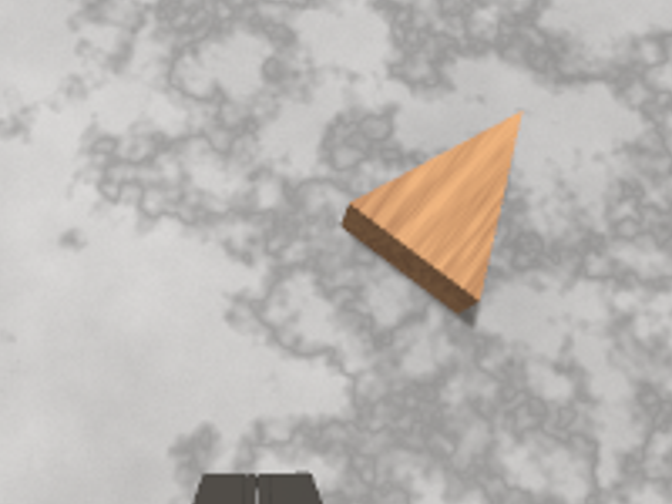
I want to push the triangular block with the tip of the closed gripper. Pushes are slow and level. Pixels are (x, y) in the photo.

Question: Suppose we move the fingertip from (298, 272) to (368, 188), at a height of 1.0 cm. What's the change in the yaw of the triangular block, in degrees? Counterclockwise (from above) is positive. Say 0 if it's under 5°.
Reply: -36
